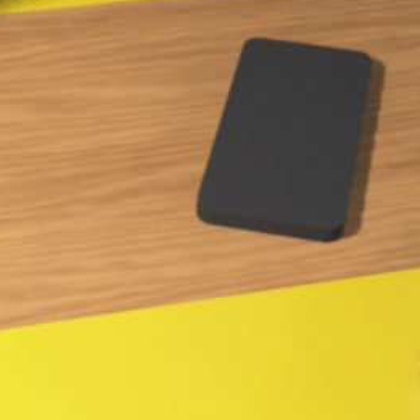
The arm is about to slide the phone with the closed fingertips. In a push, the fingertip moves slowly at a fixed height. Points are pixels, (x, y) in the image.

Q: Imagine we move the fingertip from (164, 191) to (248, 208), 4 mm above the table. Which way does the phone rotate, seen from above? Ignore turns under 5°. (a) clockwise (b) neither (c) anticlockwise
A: c
